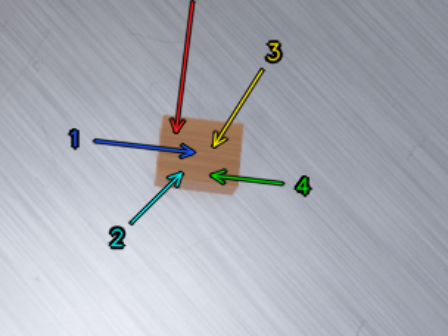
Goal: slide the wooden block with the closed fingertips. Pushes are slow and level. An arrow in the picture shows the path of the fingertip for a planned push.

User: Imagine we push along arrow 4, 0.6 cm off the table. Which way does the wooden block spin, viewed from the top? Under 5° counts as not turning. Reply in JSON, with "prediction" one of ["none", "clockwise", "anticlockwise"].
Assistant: {"prediction": "clockwise"}

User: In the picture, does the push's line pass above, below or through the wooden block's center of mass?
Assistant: Below it

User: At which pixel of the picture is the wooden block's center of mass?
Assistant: (198, 155)

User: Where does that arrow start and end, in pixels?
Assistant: From (282, 183) to (212, 175)
